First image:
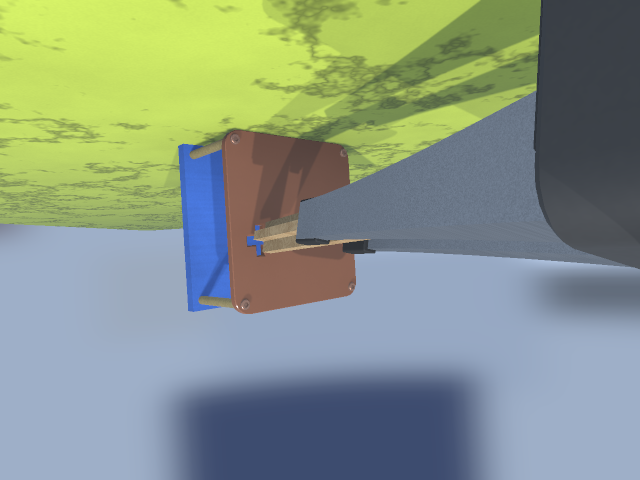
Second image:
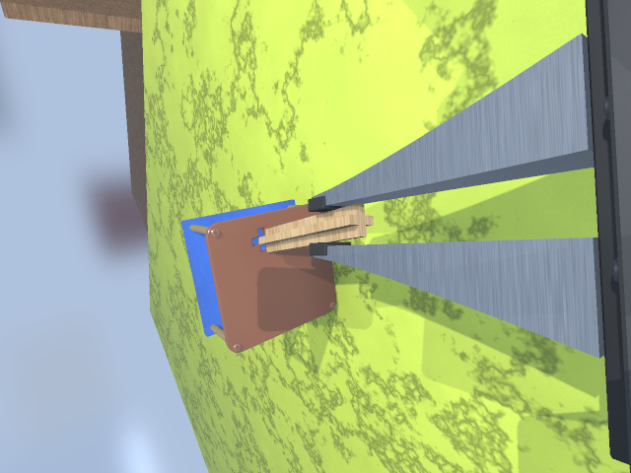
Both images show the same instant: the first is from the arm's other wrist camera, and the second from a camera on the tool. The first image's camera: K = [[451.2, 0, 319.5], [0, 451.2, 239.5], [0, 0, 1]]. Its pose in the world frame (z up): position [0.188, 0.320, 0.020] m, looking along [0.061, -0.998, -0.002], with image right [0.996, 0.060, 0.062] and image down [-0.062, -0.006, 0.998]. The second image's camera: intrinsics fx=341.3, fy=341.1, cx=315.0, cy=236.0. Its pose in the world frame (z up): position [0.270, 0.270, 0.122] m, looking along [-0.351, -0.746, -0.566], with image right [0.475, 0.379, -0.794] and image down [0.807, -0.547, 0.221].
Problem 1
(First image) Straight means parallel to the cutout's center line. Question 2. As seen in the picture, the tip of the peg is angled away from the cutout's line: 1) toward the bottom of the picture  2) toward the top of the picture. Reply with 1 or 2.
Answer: 1
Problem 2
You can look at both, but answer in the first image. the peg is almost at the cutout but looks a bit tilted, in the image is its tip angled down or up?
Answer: its tip is angled down.
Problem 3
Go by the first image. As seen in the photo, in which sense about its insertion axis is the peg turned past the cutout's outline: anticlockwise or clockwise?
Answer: clockwise
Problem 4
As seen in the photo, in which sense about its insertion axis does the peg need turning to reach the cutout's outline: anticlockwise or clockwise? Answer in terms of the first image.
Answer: anticlockwise
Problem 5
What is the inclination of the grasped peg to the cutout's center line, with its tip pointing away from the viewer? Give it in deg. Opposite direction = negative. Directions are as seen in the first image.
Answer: 12
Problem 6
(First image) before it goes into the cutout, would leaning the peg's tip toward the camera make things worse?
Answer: no
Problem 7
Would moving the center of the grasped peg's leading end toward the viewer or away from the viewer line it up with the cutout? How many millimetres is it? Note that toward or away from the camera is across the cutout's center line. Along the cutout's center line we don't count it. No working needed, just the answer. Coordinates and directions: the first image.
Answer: 0 mm
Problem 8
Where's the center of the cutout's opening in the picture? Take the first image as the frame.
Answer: (260, 240)
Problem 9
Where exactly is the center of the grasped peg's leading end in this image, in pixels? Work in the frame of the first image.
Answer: (268, 237)
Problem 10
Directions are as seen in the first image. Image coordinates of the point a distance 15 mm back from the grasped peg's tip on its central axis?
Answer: (280, 235)
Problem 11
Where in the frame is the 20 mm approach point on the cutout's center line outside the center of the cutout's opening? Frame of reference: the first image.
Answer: (283, 238)
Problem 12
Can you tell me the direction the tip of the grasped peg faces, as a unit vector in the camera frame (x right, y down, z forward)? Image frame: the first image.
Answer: [-0.51, 0.08, 0.85]
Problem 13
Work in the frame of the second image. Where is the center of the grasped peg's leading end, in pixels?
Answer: (269, 240)
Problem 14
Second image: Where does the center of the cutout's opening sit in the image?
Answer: (263, 240)
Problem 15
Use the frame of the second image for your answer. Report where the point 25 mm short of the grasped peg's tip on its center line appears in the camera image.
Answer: (288, 236)
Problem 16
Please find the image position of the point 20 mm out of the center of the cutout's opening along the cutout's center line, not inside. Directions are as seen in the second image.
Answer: (277, 243)
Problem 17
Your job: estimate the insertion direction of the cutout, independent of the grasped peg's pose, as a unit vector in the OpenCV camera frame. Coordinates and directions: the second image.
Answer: [-0.59, -0.09, 0.80]
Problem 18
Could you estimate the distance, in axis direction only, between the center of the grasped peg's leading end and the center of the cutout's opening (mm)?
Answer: 7
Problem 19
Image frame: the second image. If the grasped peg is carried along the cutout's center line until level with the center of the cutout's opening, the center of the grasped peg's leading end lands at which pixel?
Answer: (264, 239)
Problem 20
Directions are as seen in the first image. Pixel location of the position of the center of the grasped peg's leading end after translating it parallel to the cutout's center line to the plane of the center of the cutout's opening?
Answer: (260, 238)
